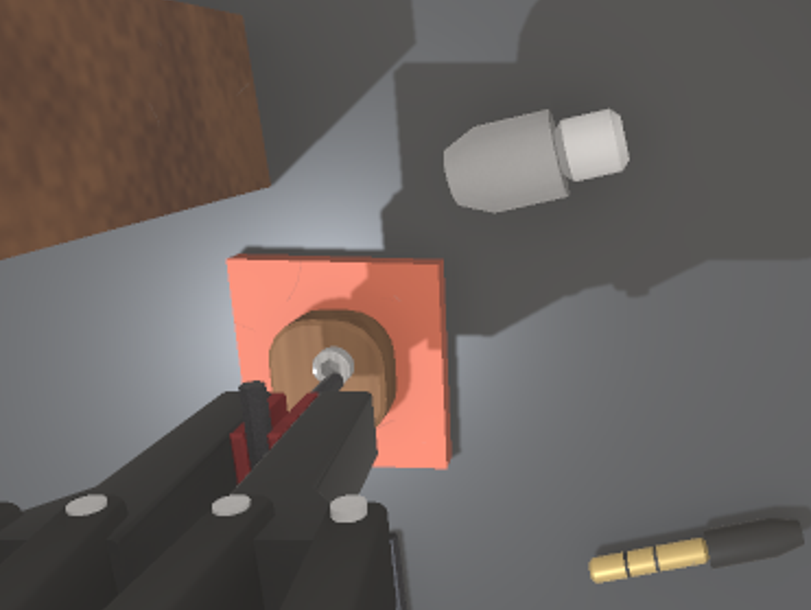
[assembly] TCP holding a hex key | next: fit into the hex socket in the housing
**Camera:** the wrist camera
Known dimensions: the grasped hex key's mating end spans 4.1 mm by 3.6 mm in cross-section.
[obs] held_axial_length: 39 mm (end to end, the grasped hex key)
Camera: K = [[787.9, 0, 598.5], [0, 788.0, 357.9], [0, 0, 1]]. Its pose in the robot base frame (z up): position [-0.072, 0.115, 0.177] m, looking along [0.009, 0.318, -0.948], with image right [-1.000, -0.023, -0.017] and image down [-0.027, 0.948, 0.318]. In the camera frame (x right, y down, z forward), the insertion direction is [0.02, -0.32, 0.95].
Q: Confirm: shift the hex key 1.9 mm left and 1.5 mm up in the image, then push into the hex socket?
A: Yes. It's already straight, so go ahead.

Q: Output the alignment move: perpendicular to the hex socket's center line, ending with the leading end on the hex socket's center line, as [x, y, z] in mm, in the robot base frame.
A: [1.9, -1.5, 0.0]

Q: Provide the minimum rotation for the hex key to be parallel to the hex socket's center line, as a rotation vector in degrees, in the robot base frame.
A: [0, 0, 0]

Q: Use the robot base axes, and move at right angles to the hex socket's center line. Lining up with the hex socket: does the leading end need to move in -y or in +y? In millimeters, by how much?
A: -y, 1.5 mm
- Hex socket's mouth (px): (330, 369)
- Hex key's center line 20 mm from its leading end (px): (299, 417)
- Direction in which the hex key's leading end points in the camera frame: [0.02, -0.32, 0.95]
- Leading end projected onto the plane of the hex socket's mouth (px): (339, 376)
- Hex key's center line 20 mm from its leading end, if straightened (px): (299, 417)
